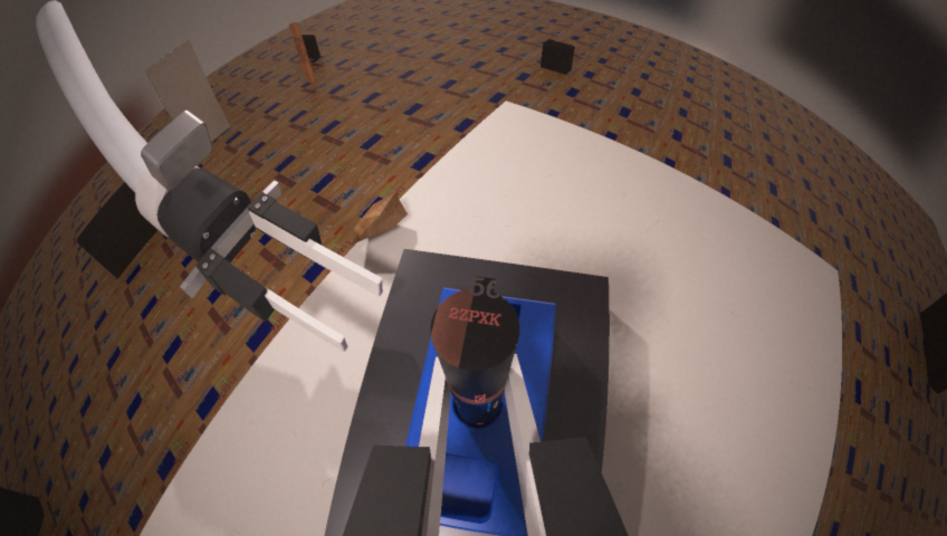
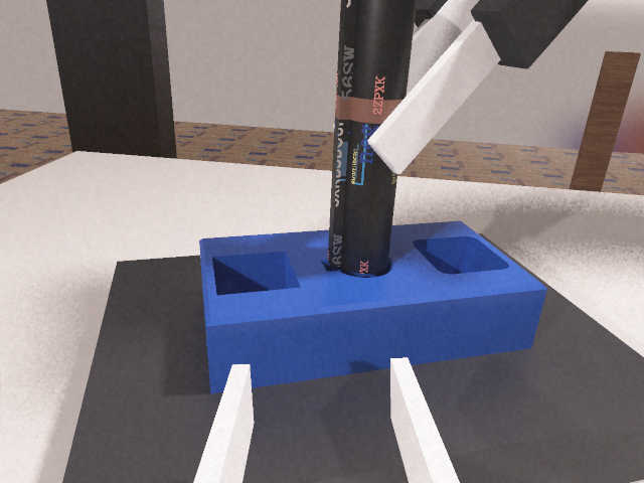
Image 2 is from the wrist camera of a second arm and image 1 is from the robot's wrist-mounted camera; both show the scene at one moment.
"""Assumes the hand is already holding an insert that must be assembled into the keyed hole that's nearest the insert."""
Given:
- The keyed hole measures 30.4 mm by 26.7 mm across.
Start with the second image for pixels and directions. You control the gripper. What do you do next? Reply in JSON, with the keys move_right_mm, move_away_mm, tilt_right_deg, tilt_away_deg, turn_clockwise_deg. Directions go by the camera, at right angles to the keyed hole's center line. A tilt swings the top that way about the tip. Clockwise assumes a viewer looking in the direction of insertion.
{"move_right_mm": -0.1, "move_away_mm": -0.6, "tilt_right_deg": 0, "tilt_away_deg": 0, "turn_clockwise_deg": 0}
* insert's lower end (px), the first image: (478, 404)
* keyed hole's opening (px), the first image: (477, 403)
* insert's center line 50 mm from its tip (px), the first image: (477, 383)
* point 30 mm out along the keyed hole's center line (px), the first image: (476, 392)
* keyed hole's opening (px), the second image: (361, 262)
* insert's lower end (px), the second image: (362, 261)
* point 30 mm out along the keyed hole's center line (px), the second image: (367, 199)
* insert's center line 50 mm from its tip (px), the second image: (371, 153)
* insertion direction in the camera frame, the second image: [-0.04, 0.91, 0.42]
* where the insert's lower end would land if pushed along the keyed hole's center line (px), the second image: (362, 261)
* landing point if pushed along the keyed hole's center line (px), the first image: (478, 404)
